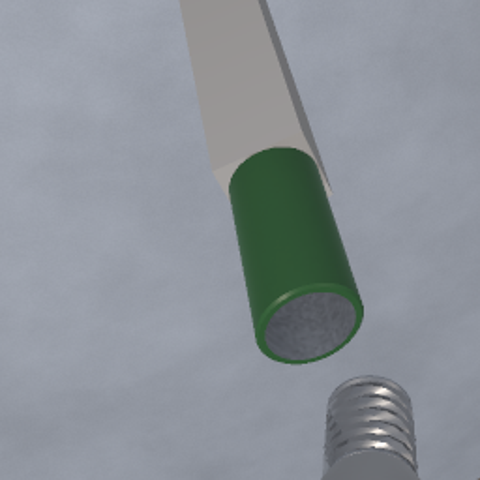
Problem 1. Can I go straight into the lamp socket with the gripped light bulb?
Not yet. Swing the gripped light bulb's back end 13.4 degrees right and 12.1 degrees farther from the camera, pivoting on its leading end. Move the gripped light bulb 4.7 mm left and 6.9 mm closer to the camera. Then push it straight in.
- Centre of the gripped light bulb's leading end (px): (369, 407)
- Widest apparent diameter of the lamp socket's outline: 94 px
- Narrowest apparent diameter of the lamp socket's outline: 62 px
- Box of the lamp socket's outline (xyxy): [265, 292, 355, 359]
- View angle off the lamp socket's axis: 51.9 degrees
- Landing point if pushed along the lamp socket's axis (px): (351, 346)
